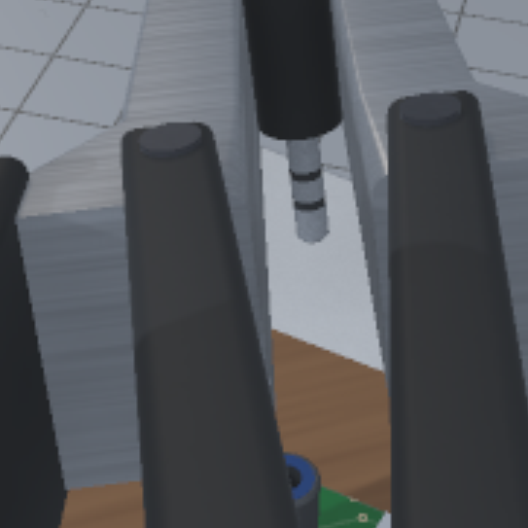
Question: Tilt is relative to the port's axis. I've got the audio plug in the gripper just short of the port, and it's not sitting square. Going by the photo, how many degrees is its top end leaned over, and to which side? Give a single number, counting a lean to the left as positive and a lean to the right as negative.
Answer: 8.1°
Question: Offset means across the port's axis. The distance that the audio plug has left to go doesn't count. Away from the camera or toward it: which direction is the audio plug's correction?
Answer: Toward the camera.
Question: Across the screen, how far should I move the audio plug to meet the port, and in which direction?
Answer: 1.9 mm to the left
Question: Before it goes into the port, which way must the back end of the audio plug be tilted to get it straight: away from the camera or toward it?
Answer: The back end must be tilted 10.9° toward the camera.
